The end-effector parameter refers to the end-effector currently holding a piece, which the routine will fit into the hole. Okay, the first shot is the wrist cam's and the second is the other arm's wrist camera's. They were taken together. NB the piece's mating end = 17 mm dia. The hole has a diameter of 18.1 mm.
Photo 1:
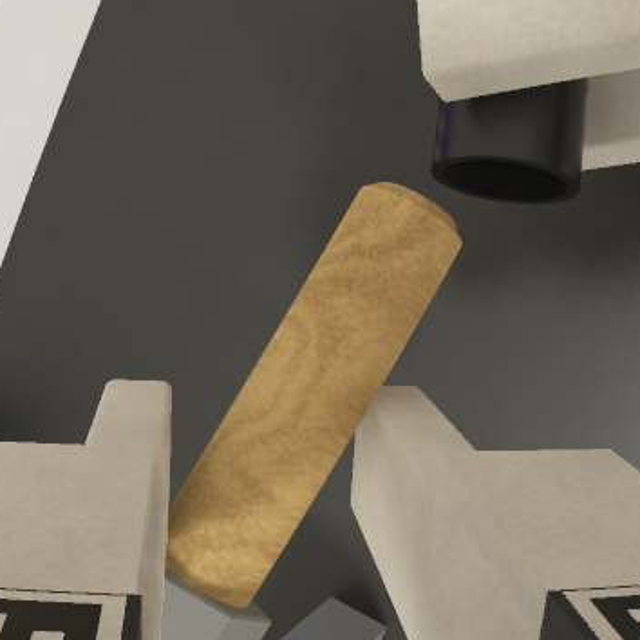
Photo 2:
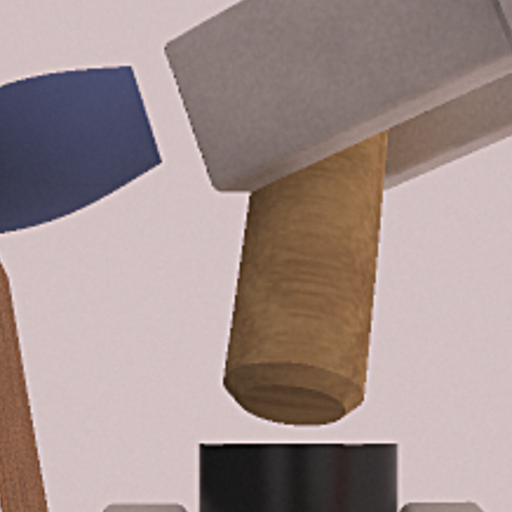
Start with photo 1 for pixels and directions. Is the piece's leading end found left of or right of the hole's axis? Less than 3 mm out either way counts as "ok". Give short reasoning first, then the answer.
Leading end at (417, 206), hole at (505, 181)
Gap along the axis ≈ 4.4 mm
Pushed straight in, it lands at (421, 178)
Its miss has a component of 83.6 px left
Scale that way ≈ 6.84 px/mm
Offset = 83.6 / 6.84 = 12.2 mm
Final answer: Left

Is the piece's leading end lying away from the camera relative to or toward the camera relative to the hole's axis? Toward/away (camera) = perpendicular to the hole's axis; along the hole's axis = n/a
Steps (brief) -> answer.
Photo 1: leading end at (417, 206), hole at (505, 181)
Photo 2: leading end at (291, 406), hole at (298, 443)
Let g be the gap along the axis, d the offset away from photo 1's camera, and s the offset to the right in photo 1
s ≈ -12.2 mm
In photo 1 it looks 5.2 mm out along the axis: 0.96 g + 0.29 d + 0.01 s = 5.2
In photo 2 it looks -0.8 mm across the axis (right is positive): -0.97 d - 0.26 s = -0.8
Solving: g = 4.3 mm, d = 4.1 mm
Final answer: Away

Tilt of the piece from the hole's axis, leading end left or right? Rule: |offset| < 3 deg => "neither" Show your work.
Leading end at (417, 206)
50 mm back along its center line: (242, 502)
If it were straight, that would be at (360, 546)
The difference has a component of 123.1 px left
At about 6.99 px/mm, that's 123.1 / 6.99 = 17.6 mm
Its back end leans asin(17.6 / 50) = 21° that way, so its leading end points right
Final answer: Right
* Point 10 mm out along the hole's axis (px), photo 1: (496, 249)
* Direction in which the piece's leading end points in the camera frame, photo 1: [0.52, -0.85, 0.06]
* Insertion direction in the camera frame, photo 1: [0.18, -0.97, 0.13]
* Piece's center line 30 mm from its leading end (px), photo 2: (317, 189)
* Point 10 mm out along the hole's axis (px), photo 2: (298, 351)
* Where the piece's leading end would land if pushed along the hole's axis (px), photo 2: (291, 443)

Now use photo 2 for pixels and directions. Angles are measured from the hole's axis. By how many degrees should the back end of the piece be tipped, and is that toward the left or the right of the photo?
7°, toward the left.

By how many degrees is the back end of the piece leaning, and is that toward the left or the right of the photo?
7°, toward the right.
